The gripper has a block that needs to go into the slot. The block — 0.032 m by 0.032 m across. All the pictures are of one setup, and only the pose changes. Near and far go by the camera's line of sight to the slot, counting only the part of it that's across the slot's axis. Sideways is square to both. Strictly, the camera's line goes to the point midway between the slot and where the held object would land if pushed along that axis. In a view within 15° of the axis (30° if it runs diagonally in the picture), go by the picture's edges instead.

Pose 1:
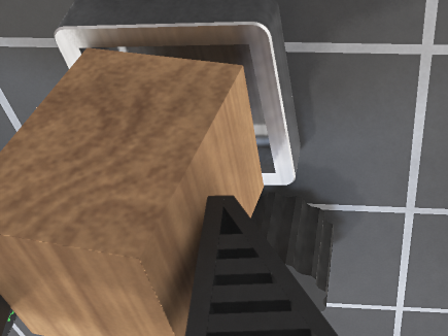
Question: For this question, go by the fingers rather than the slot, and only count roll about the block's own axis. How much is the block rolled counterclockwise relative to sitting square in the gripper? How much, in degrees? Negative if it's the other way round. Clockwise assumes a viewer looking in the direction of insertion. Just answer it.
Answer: 0
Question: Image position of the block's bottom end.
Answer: (182, 122)
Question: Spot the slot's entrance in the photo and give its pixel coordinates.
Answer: (186, 116)
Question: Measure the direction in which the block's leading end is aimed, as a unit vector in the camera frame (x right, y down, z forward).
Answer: [0.23, -0.77, 0.60]

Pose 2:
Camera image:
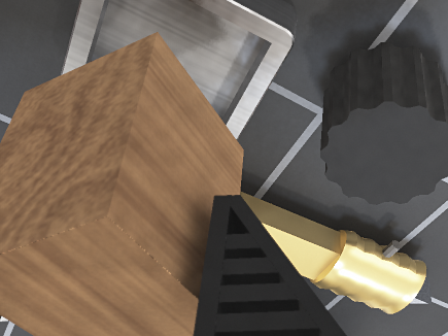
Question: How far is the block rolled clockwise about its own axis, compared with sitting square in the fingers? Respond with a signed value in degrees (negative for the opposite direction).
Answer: -21
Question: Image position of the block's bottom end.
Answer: (140, 122)
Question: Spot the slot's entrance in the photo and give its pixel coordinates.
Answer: (171, 66)
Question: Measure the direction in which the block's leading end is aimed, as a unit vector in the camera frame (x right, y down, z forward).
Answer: [-0.03, -0.78, 0.63]

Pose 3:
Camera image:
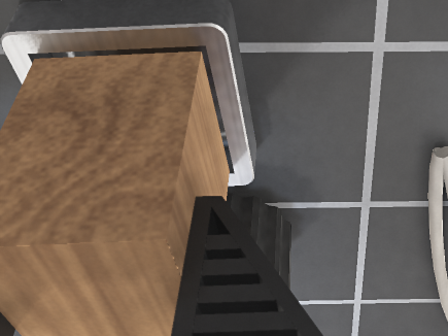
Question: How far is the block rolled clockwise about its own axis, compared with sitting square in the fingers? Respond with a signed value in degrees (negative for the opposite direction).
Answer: 0
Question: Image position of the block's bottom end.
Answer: (141, 120)
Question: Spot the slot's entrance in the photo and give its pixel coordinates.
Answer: (141, 119)
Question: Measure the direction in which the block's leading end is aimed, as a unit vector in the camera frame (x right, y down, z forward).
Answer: [-0.02, -0.79, 0.62]
